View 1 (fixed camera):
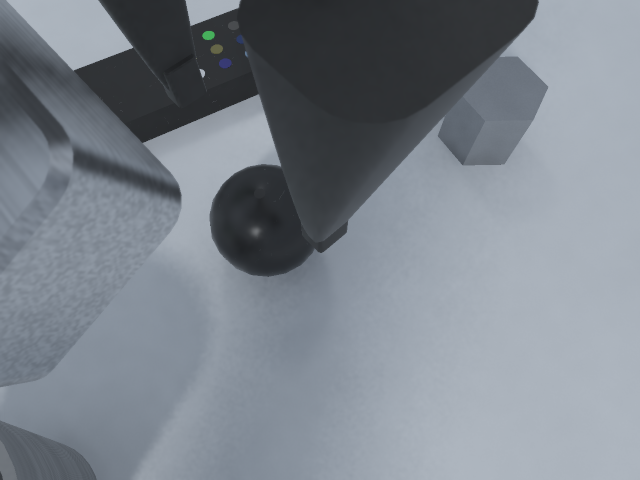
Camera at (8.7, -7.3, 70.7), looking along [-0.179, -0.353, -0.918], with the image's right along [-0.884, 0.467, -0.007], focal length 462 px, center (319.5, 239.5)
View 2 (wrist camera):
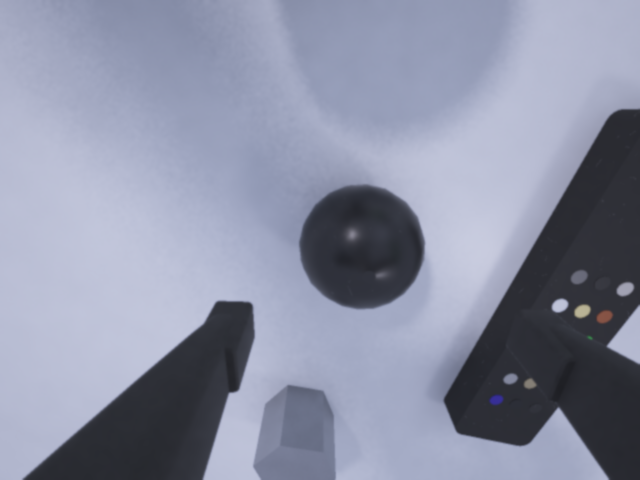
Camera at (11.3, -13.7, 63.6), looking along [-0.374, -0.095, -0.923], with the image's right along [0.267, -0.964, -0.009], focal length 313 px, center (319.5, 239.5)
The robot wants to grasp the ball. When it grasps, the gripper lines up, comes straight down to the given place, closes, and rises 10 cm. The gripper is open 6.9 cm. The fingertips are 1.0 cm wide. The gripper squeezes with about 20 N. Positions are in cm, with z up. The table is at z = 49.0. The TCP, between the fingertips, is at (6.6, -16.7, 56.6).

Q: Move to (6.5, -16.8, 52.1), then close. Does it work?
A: Yes.
